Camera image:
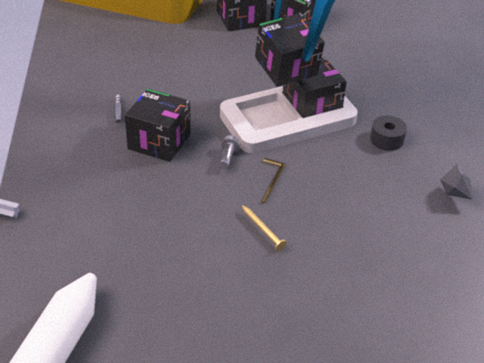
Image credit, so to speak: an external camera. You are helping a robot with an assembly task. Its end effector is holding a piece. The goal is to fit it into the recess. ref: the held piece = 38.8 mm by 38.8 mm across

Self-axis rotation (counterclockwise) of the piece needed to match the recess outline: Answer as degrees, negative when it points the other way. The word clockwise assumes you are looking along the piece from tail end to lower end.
-3
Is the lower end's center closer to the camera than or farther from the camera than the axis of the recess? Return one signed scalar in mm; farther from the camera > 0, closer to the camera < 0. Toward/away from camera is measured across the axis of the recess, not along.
13.9
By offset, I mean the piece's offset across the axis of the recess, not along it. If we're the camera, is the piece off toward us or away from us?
away from us
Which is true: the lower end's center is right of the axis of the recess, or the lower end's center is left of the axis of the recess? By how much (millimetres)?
13.6 mm right
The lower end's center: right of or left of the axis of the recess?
Right
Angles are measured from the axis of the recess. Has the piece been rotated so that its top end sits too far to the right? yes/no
yes
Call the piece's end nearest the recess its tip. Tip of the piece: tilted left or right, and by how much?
Left by 4°
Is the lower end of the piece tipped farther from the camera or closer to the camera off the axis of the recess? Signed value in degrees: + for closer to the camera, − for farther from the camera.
-7
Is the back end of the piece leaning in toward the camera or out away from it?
toward
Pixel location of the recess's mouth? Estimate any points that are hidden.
(266, 111)
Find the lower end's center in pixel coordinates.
(286, 66)
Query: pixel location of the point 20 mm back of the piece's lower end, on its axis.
(289, 47)
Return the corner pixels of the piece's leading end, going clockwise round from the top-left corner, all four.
(254, 57), (294, 46), (317, 75), (276, 87)
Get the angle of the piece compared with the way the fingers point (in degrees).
13
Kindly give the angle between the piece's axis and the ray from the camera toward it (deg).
48
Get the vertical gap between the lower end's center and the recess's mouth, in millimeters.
37.7
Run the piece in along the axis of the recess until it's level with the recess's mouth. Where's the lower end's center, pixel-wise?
(283, 102)
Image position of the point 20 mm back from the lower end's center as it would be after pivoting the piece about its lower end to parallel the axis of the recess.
(287, 45)
